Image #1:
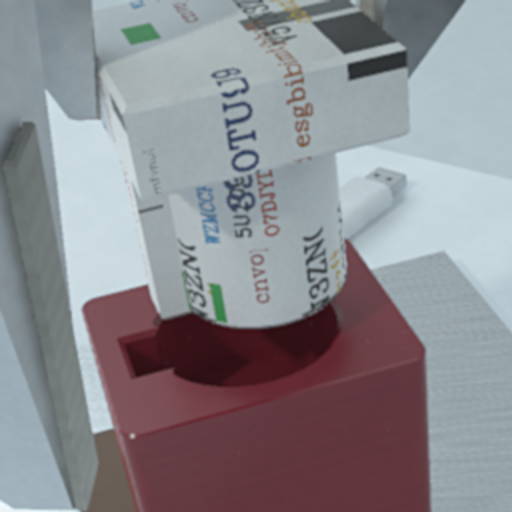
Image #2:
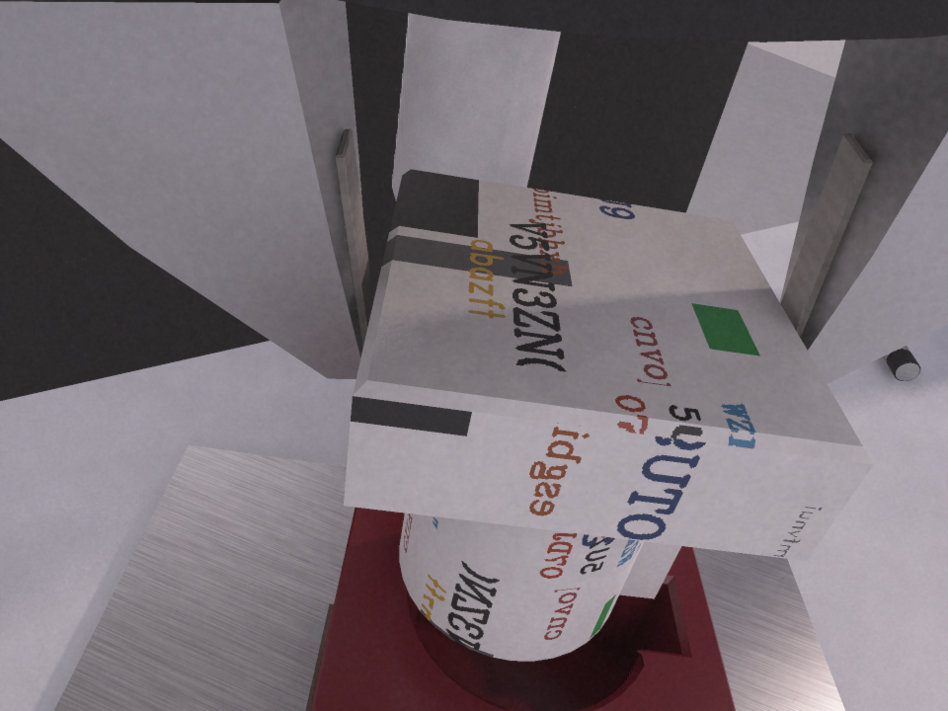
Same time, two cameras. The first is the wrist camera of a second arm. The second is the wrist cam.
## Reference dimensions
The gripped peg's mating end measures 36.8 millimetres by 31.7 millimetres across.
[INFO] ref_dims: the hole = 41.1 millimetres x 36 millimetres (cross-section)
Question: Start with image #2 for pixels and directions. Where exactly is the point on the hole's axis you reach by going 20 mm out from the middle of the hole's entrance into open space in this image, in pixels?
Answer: (560, 506)
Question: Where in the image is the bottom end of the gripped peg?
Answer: (507, 563)
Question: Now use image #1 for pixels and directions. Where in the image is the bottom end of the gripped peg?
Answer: (264, 284)
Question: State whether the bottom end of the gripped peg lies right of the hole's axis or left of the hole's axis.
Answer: right
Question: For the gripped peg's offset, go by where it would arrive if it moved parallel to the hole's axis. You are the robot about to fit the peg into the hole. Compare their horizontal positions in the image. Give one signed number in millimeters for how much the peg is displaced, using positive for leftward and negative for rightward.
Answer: -4.8 mm
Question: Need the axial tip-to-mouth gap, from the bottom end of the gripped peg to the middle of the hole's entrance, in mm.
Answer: 7.6
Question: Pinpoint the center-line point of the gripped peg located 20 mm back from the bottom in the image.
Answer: (249, 188)
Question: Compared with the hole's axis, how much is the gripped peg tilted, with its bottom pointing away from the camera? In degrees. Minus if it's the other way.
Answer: -1
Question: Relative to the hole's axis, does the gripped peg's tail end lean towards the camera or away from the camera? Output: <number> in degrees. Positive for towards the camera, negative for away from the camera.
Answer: -1
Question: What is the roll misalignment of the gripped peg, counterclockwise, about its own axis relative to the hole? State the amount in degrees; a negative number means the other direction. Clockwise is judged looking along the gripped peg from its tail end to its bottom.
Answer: +1
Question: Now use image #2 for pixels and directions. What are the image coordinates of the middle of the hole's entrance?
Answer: (530, 594)
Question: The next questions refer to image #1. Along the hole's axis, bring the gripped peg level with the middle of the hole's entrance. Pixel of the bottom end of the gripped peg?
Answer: (268, 317)
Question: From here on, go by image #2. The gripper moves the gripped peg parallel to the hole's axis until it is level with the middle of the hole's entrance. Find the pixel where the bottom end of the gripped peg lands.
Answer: (497, 595)
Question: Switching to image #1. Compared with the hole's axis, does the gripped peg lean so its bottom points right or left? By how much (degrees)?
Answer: 0°
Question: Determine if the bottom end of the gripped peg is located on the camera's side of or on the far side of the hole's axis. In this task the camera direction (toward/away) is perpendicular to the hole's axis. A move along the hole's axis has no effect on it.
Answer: far side
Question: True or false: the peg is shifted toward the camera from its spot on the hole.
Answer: False
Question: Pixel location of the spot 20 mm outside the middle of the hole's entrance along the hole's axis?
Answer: (230, 235)
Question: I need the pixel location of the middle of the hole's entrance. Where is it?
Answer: (245, 326)
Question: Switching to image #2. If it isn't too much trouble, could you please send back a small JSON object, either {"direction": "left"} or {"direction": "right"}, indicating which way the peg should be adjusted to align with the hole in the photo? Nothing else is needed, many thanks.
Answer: {"direction": "right"}
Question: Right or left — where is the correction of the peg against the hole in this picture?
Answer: Right
